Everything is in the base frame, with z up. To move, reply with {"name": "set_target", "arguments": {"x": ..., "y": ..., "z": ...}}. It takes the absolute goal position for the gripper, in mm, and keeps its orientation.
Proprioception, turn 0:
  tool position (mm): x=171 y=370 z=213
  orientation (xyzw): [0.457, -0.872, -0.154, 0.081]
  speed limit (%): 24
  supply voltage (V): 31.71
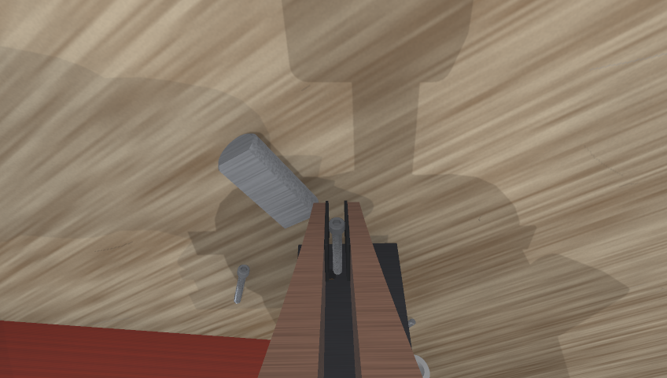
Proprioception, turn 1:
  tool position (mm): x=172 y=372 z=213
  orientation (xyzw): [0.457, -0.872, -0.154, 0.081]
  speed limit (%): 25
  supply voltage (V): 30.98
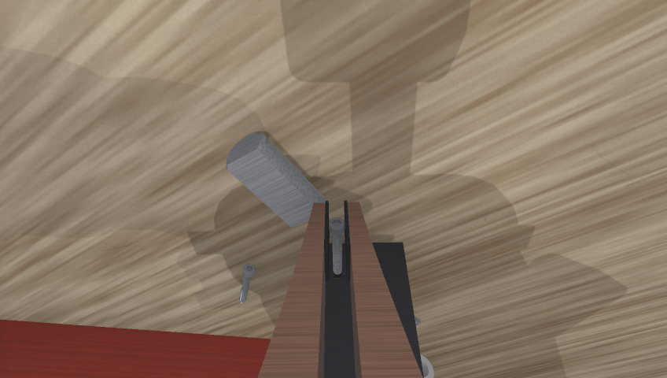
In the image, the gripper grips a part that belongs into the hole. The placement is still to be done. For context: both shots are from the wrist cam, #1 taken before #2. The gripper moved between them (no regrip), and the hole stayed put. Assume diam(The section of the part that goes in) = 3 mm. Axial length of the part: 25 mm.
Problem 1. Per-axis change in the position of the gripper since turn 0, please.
x=1 y=2 z=0

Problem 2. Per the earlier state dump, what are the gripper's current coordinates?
x=172 y=372 z=213

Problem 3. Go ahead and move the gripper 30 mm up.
{"name": "set_target", "arguments": {"x": 172, "y": 372, "z": 243}}
